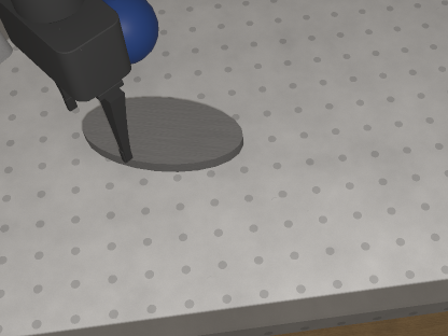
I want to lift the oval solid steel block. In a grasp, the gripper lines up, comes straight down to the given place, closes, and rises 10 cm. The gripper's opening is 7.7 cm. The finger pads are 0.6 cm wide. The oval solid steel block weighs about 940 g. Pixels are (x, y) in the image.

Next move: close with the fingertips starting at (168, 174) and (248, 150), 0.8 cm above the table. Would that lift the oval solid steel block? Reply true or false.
false
